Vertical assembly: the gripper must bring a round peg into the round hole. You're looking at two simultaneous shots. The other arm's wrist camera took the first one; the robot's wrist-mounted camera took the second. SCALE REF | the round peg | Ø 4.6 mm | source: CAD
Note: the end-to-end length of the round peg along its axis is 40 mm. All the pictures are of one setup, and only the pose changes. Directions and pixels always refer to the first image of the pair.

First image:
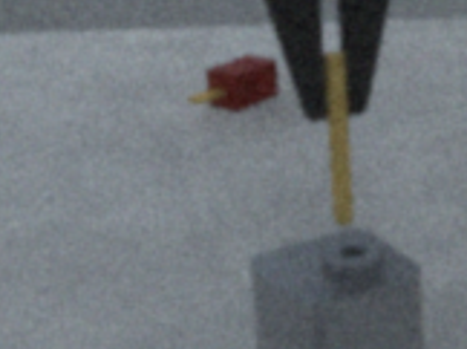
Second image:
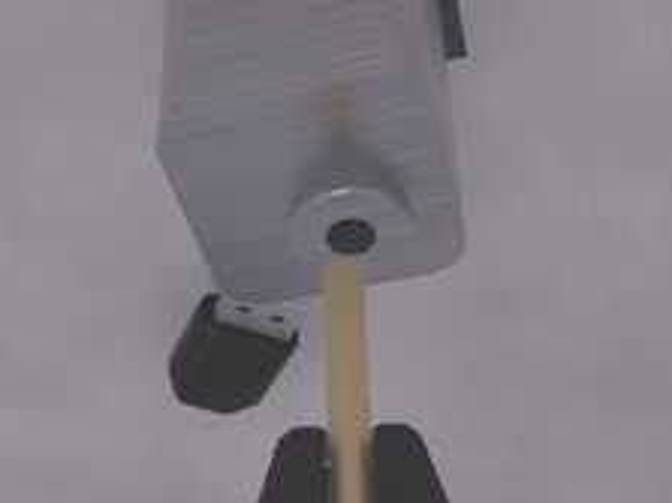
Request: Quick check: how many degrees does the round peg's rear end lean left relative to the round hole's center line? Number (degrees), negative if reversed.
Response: 0

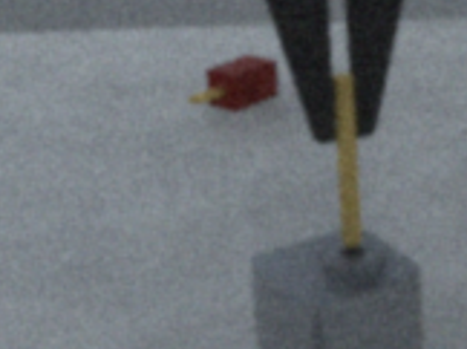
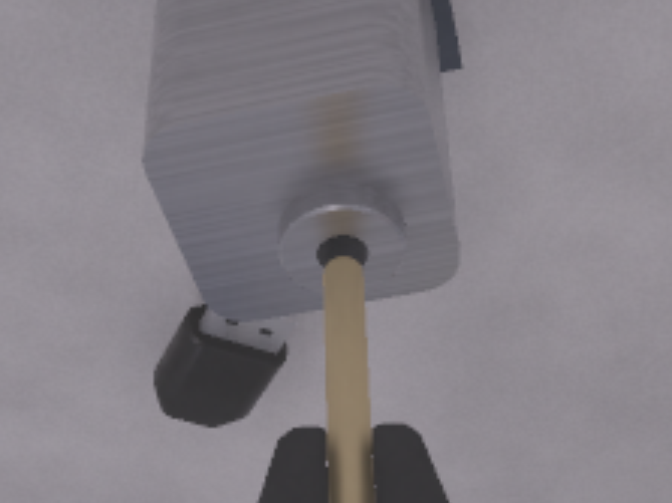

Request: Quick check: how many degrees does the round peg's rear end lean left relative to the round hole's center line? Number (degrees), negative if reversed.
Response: 0

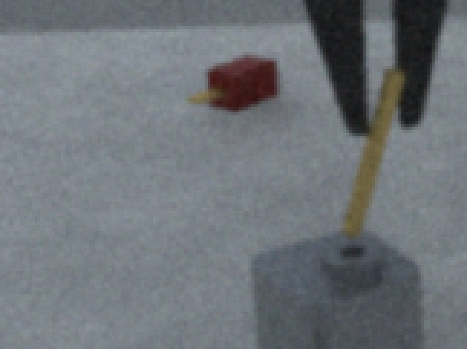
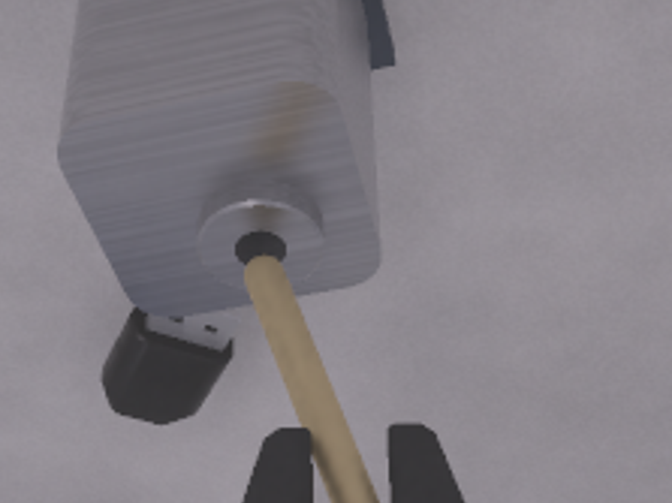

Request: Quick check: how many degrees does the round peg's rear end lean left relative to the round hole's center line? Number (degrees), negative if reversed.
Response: -18
